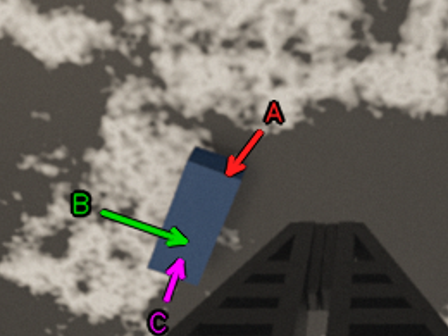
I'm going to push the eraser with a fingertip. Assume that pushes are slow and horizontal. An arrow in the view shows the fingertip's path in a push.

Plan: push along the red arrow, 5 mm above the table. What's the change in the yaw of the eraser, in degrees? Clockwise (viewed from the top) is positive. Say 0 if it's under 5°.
0
